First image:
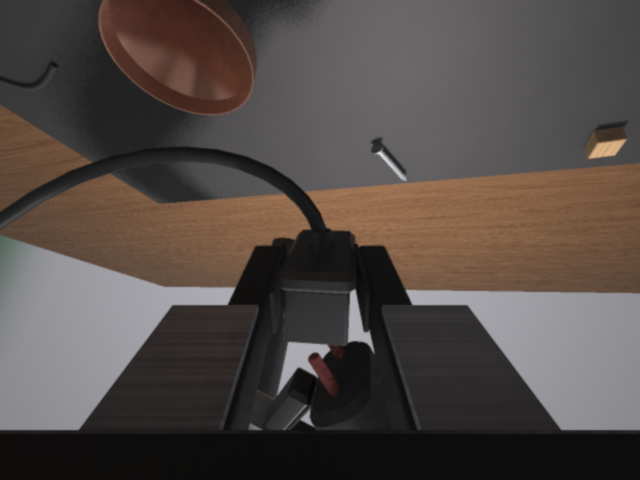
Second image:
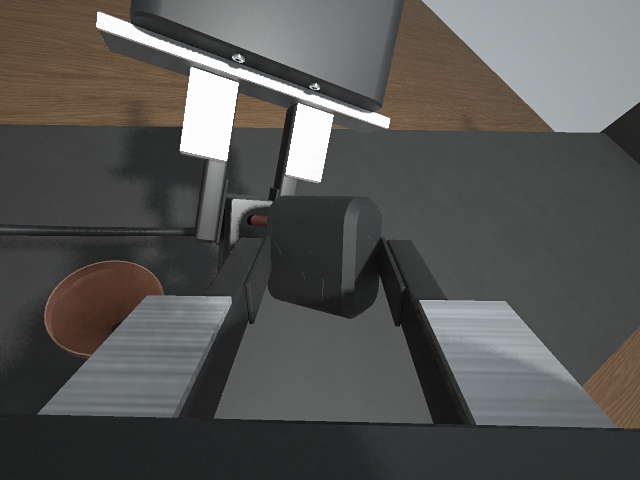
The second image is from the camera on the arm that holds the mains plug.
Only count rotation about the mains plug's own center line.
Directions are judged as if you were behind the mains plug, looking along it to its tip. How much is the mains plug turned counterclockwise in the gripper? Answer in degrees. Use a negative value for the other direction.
-1
